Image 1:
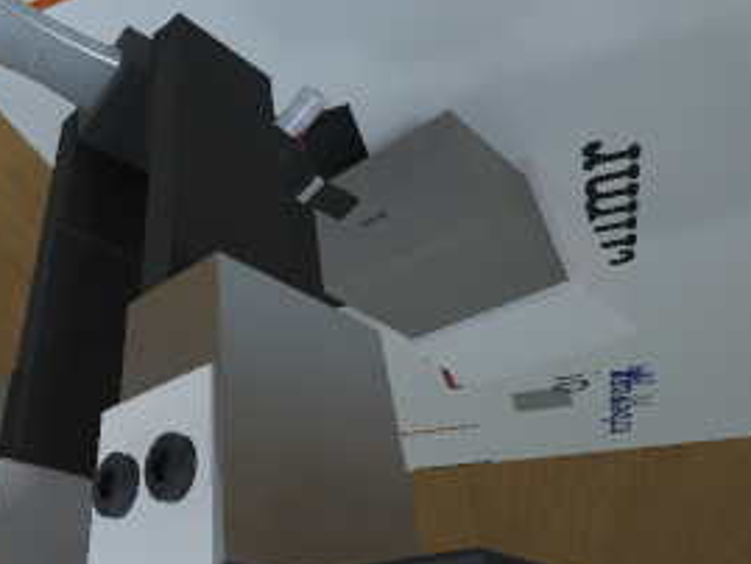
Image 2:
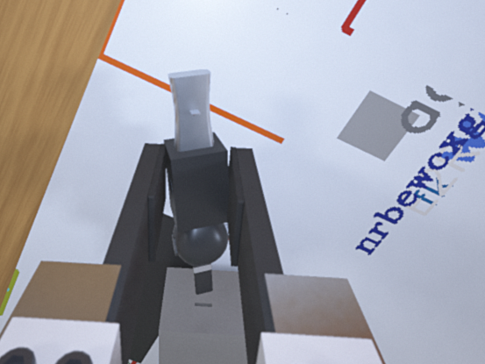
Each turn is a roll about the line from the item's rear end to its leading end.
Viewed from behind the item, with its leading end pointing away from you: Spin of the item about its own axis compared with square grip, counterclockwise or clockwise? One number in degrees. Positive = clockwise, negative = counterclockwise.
-15
